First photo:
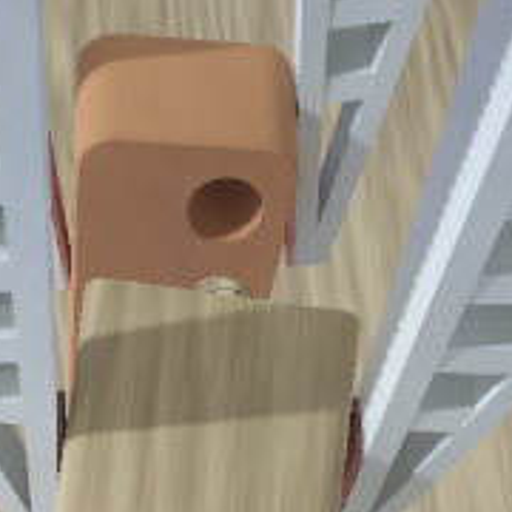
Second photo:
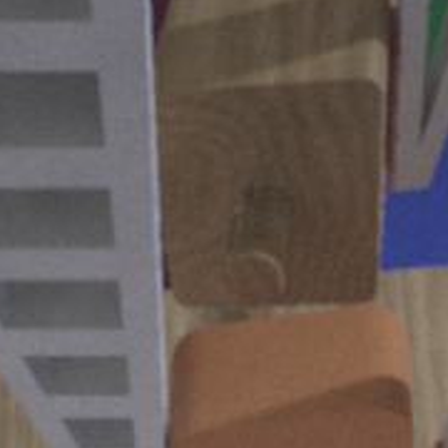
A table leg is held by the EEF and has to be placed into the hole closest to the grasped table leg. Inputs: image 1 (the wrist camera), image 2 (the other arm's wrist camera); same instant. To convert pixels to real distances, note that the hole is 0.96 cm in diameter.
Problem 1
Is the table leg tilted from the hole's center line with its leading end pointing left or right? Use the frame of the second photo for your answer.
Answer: Left

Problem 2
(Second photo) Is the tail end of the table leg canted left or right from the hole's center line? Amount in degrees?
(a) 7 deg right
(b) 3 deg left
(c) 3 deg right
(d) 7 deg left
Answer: a

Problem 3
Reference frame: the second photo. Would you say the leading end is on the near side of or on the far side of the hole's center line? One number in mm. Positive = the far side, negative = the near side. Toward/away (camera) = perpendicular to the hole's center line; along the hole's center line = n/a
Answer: -1.7

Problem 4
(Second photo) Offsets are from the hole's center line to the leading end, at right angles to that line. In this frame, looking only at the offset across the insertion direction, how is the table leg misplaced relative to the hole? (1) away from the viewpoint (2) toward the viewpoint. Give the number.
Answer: 2

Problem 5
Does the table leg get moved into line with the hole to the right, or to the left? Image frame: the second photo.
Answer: left

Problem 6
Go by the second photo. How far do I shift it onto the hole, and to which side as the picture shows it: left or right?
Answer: 0.8 mm to the left

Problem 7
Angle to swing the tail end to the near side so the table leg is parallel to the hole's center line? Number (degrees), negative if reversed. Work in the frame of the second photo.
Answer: -1
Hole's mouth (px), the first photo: (224, 211)
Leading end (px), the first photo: (222, 301)
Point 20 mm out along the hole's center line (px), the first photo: (229, 342)
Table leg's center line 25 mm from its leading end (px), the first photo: (199, 476)
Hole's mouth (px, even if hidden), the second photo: (246, 385)
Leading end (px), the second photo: (253, 282)
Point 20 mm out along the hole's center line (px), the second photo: (247, 270)
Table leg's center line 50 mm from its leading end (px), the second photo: (297, 29)
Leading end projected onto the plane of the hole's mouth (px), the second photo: (253, 373)
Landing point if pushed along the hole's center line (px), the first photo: (218, 199)

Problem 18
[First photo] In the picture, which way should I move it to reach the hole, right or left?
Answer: right
